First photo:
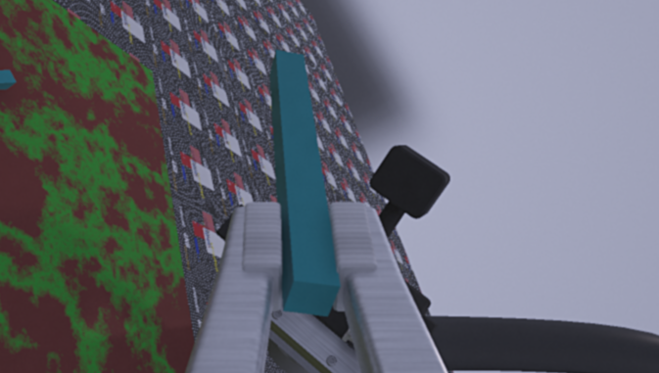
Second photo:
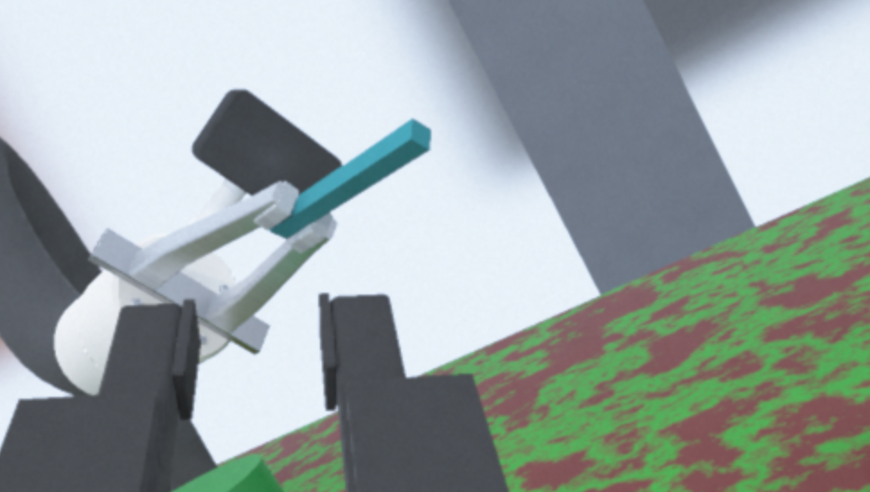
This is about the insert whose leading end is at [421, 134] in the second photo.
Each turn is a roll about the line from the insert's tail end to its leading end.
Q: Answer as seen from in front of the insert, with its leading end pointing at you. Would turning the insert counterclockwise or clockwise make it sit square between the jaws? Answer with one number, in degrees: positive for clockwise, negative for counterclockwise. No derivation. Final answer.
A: 12
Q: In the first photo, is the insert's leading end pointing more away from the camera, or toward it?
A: Away
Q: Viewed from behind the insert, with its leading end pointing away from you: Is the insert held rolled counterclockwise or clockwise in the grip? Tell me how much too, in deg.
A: Clockwise, 12°
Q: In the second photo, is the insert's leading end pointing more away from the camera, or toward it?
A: Toward
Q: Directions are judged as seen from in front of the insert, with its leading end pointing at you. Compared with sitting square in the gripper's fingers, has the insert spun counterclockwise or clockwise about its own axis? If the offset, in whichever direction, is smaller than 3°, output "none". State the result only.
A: Counterclockwise
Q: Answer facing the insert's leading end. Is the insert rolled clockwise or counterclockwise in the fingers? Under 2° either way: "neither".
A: Counterclockwise
